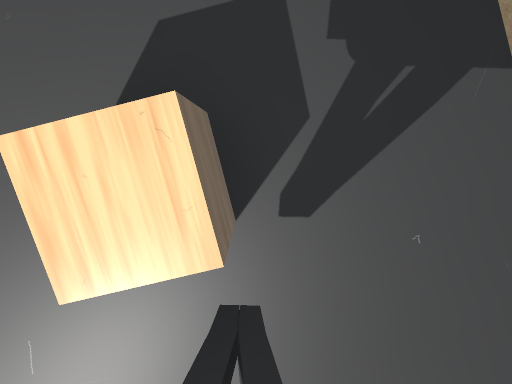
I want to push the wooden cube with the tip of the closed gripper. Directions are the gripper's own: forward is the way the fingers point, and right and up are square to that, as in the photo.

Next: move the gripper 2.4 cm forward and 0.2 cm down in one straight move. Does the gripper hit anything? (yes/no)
no

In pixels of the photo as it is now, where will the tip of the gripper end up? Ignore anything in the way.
(242, 290)

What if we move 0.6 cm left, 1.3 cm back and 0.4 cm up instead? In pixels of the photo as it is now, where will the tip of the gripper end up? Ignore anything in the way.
(222, 331)

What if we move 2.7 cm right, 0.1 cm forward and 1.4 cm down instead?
(298, 342)
